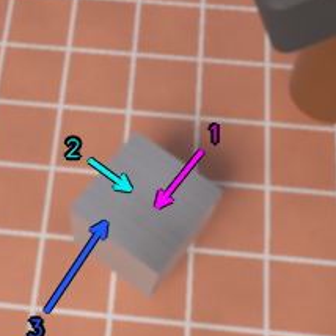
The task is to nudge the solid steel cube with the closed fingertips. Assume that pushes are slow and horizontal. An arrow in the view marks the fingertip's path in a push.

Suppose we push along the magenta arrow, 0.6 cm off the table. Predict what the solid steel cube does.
It slides along with almost no turn.

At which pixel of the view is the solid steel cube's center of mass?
(142, 217)

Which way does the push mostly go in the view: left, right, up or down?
down

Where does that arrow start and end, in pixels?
From (201, 152) to (158, 205)
